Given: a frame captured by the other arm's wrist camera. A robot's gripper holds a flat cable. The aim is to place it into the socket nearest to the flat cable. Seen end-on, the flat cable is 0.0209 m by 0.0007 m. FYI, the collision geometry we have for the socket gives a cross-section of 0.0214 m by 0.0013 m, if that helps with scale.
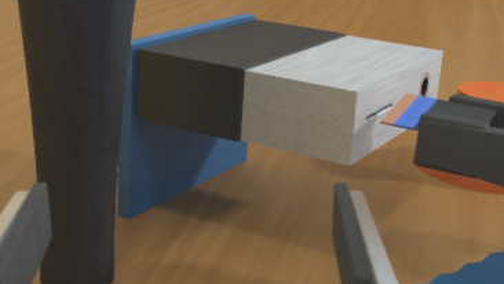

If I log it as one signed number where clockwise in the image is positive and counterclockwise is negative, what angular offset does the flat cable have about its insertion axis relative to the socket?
-12.2°
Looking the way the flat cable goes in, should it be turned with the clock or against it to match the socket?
With it
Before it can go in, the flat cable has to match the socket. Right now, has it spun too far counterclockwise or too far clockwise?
counterclockwise
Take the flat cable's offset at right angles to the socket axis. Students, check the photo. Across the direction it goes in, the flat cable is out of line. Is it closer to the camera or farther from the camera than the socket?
Closer
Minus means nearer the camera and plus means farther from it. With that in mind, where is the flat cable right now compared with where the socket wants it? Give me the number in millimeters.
-4.6 mm
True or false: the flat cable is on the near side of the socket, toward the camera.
True
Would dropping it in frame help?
Yes
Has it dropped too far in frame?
No
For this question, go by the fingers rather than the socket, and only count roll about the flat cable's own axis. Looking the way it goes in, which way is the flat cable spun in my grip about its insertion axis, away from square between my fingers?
Counterclockwise
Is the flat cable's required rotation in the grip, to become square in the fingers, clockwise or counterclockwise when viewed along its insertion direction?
Clockwise
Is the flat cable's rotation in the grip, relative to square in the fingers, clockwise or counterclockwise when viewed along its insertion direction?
Counterclockwise
